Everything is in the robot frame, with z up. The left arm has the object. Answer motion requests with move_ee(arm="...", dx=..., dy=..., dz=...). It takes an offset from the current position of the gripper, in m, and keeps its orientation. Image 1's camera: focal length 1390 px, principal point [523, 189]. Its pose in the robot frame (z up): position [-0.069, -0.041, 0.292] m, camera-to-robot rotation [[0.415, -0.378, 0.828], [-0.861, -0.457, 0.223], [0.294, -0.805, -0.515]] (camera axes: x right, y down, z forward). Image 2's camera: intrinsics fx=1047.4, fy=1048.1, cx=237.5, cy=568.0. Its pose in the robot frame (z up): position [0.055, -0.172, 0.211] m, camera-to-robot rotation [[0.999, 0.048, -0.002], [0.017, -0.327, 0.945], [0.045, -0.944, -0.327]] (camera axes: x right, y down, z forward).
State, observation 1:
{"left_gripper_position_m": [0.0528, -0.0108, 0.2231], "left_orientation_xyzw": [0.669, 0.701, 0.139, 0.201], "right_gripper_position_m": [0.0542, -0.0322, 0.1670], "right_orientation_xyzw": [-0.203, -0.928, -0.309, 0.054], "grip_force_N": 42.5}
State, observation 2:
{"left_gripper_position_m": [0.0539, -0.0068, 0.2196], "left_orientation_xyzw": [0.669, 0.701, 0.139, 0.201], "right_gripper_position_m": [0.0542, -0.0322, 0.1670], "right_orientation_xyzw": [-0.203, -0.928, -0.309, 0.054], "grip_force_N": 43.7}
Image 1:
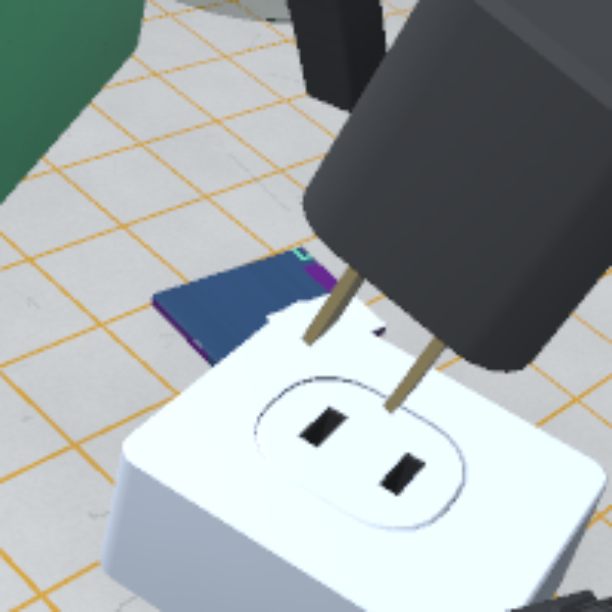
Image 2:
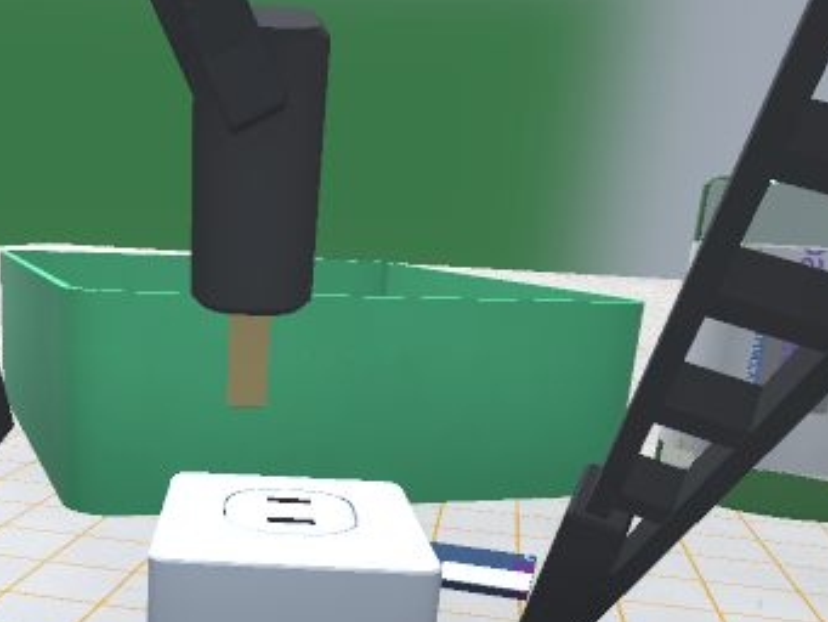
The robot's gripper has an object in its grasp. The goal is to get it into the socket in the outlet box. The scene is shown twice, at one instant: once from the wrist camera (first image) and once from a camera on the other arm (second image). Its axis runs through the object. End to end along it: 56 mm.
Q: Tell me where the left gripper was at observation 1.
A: [0.0528, -0.0108, 0.2231]
